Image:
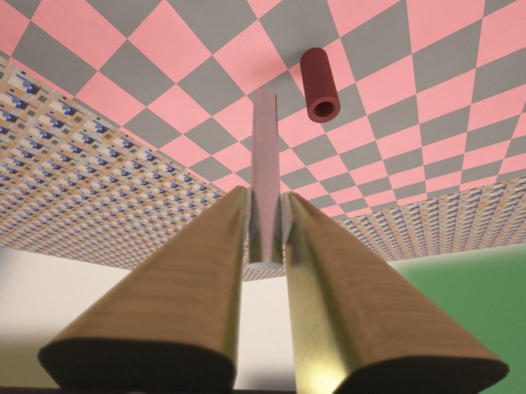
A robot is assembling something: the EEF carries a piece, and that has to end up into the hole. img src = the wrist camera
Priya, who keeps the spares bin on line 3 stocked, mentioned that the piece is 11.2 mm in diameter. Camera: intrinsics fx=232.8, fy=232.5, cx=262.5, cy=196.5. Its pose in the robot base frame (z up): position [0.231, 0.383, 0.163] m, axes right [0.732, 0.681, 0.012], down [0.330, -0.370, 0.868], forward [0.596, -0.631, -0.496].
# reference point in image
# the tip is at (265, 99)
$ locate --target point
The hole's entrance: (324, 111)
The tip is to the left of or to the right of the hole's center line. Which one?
Left
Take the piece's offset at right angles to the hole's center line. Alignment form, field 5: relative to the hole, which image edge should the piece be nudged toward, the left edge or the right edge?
Right edge
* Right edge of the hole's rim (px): (333, 109)
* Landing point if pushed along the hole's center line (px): (264, 75)
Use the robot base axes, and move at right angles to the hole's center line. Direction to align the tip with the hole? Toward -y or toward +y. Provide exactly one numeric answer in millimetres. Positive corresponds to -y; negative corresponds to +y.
-7.6
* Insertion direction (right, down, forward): [-0.01, -0.87, 0.50]
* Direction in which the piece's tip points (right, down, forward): [0.00, -0.87, 0.48]
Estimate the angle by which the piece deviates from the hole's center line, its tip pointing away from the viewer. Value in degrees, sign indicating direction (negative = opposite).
0
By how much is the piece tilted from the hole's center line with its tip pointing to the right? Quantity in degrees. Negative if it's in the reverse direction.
1
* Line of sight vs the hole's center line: 42 degrees
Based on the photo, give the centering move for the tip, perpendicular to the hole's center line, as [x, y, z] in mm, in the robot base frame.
[41.4, 7.6, 0.0]
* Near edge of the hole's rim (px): (323, 103)
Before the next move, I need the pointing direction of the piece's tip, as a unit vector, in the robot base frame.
[0.00, 0.02, -1.00]
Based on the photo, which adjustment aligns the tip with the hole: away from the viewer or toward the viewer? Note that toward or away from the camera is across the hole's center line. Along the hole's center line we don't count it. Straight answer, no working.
Away
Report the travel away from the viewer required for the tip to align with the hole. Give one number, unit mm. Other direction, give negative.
30.2
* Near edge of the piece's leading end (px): (262, 88)
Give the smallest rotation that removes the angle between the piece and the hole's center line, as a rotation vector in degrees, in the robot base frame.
[-1, 0, 0]
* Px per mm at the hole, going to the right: 1.8
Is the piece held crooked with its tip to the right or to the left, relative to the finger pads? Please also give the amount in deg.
3 degrees left
